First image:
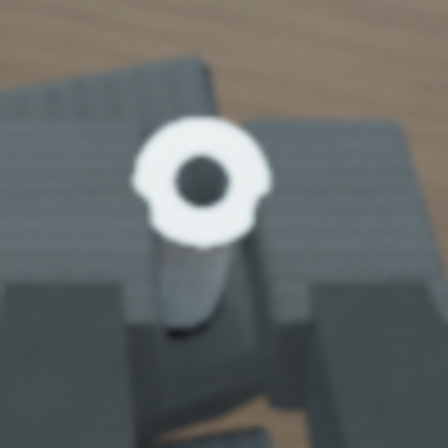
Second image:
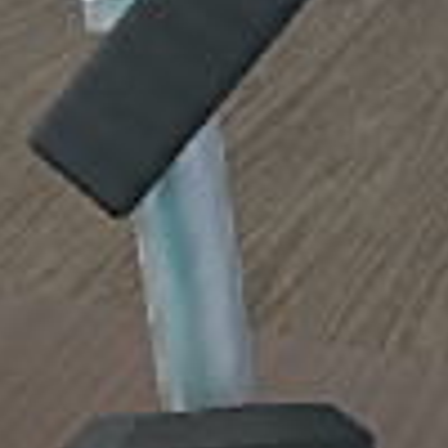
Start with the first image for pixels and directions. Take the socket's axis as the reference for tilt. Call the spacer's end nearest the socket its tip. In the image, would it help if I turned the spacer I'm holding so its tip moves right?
No
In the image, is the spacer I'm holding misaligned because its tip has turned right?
Yes
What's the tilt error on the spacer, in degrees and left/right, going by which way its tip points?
12.3° right
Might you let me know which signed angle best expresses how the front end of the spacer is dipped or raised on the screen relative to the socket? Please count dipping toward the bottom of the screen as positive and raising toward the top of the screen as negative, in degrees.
+2.9°
